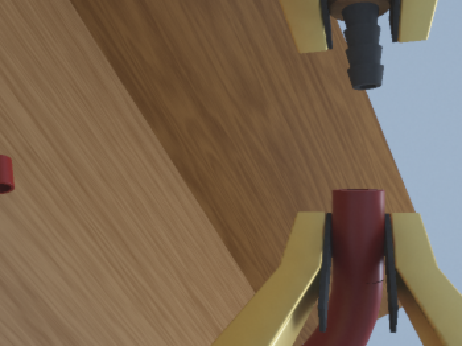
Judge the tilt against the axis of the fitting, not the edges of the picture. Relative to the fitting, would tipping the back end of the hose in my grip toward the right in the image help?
Yes
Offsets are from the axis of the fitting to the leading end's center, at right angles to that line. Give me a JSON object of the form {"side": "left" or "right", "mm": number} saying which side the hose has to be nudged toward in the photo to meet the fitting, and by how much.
{"side": "right", "mm": 5.5}
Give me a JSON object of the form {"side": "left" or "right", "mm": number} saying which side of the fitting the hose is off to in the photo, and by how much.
{"side": "left", "mm": 5.5}
